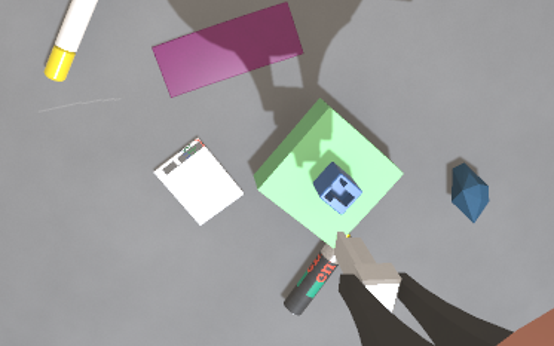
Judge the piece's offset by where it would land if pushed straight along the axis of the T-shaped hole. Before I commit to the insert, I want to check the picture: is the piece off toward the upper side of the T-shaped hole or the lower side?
It's off toward the lower side in the picture.
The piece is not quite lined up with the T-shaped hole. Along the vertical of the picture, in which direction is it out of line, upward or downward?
Downward
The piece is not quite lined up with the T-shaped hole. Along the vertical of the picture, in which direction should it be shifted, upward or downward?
Upward
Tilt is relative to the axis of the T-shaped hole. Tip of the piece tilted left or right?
Left
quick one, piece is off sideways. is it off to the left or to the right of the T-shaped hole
to the left
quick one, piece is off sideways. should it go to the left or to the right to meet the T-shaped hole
to the right
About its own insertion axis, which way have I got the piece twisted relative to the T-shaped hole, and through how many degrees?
Counterclockwise, through 37 degrees.
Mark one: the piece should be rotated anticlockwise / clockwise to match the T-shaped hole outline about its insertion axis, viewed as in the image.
clockwise
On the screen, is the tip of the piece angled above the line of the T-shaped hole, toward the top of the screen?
Yes
